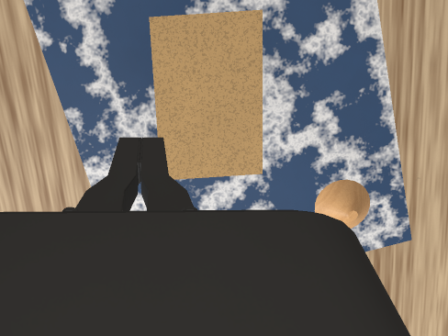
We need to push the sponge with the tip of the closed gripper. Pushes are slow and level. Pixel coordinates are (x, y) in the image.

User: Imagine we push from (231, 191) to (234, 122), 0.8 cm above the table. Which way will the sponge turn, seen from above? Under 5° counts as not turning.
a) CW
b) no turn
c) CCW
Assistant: c
